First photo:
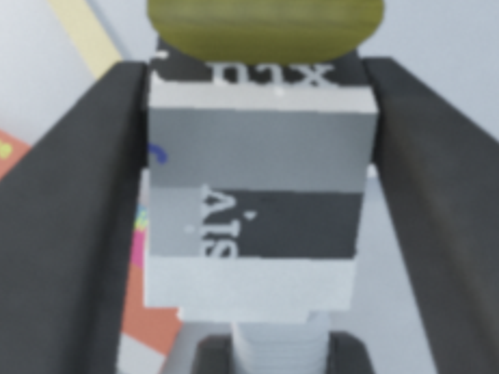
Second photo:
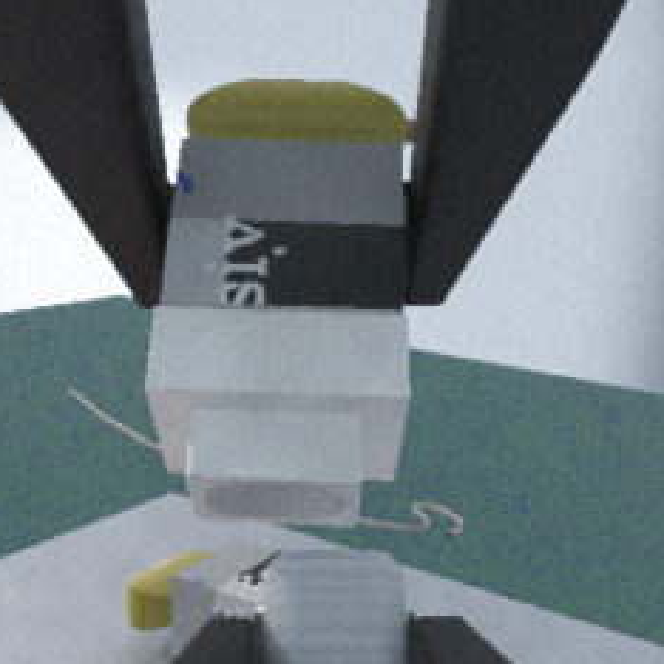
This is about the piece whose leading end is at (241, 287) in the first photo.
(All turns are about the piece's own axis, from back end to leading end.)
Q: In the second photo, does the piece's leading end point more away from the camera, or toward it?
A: toward
